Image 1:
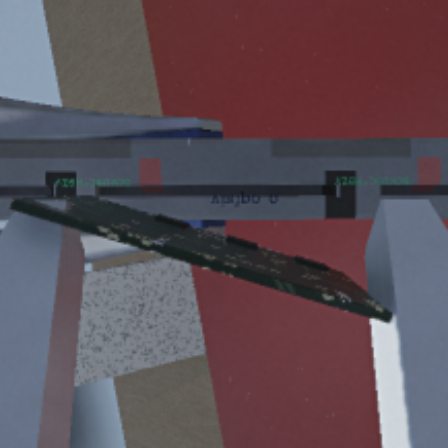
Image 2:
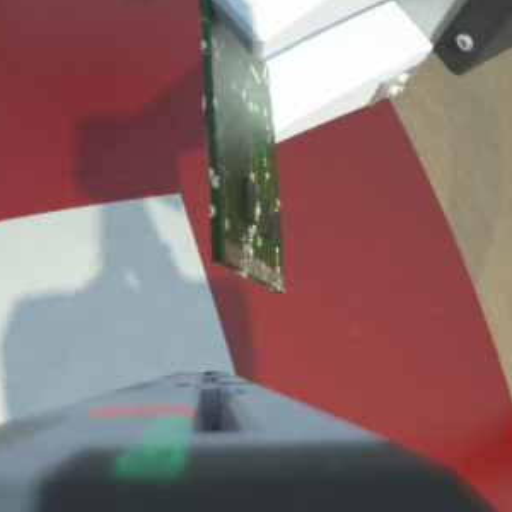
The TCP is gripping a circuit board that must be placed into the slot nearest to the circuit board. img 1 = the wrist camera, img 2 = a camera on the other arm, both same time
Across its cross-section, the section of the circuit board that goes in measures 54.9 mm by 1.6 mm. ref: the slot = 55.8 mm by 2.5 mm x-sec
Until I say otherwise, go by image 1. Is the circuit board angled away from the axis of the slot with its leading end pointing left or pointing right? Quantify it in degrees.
1° right
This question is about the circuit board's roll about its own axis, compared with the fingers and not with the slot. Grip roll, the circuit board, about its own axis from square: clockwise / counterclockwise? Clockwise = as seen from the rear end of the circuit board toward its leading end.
Clockwise
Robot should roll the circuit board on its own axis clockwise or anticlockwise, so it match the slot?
anticlockwise
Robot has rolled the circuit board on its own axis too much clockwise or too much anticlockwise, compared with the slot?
clockwise
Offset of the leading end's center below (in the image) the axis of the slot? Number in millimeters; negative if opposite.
10
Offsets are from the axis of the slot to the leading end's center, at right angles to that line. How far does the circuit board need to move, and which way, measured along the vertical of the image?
10 mm toward the top
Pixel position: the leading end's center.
(215, 236)
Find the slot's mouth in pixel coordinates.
(217, 190)
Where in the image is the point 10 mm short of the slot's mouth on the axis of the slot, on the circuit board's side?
(217, 190)
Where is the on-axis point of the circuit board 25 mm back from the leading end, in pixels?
(210, 244)
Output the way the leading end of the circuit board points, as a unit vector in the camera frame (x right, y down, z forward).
[0.01, -0.07, 1.00]
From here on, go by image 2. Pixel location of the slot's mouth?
(209, 377)
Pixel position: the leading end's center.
(256, 280)
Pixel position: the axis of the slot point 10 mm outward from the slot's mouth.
(207, 326)
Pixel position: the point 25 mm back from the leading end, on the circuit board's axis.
(250, 159)
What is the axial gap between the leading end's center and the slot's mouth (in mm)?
19
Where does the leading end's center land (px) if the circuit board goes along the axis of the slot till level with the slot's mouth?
(259, 376)
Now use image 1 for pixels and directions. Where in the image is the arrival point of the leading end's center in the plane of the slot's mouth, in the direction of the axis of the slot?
(216, 232)
